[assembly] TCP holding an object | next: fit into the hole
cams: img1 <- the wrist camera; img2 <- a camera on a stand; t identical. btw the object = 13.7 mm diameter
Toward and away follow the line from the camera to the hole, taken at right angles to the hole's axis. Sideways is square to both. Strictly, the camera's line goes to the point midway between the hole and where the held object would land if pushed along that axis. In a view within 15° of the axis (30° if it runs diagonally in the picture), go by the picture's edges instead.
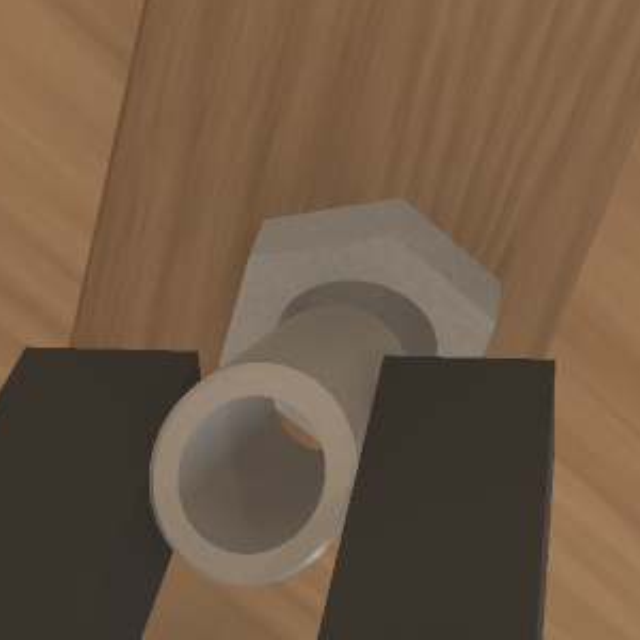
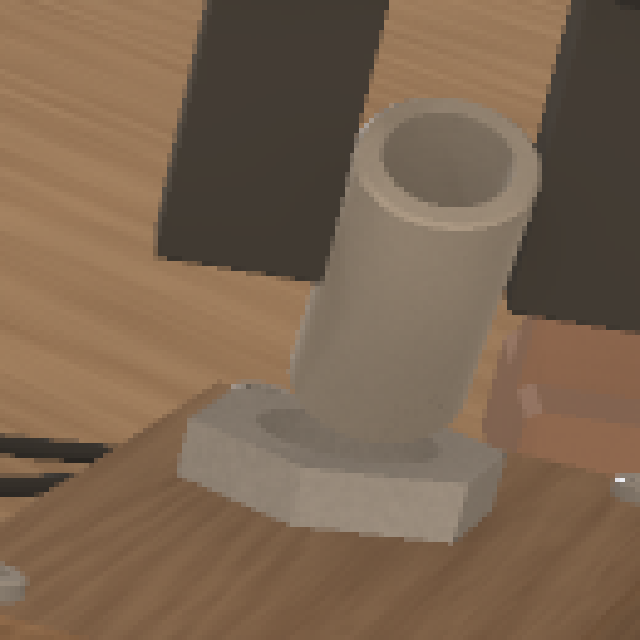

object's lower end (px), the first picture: (330, 389)
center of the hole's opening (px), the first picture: (356, 343)
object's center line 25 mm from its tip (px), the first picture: (253, 471)
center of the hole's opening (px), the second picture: (347, 435)
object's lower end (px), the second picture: (378, 378)
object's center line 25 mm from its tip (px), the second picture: (446, 164)
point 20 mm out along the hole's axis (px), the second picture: (406, 193)
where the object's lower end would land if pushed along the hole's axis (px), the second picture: (363, 437)
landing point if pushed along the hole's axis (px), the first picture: (342, 345)
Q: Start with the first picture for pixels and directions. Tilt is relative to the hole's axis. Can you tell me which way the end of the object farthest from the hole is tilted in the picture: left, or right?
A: Left
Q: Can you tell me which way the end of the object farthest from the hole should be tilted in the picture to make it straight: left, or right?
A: Right
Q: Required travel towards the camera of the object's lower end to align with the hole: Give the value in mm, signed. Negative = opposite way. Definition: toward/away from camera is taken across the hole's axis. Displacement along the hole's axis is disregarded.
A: 0.5
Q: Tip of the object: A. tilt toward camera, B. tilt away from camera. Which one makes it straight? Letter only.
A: A
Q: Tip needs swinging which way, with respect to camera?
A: Toward the camera.
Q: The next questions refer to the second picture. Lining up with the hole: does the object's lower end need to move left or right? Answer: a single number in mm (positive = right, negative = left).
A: -1.2
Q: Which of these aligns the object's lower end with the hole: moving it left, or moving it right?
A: left
